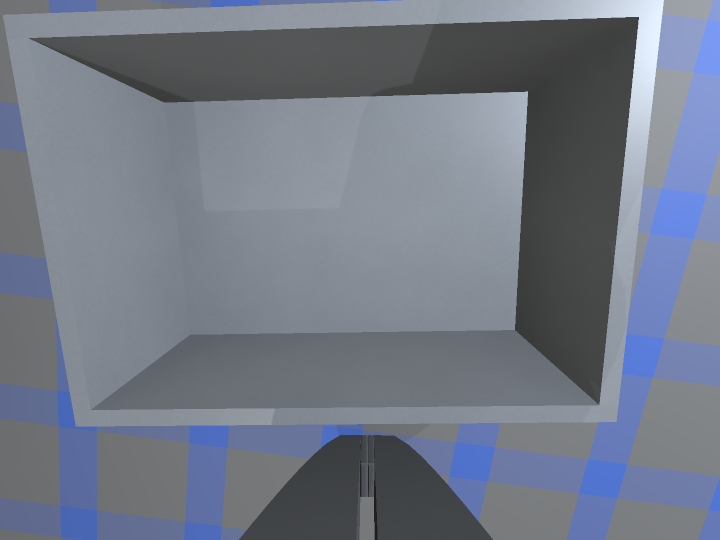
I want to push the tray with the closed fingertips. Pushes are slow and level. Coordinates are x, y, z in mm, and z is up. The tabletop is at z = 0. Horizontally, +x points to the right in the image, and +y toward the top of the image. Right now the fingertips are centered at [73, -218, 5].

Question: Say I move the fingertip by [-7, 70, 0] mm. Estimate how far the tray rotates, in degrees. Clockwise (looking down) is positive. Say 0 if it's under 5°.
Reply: 0
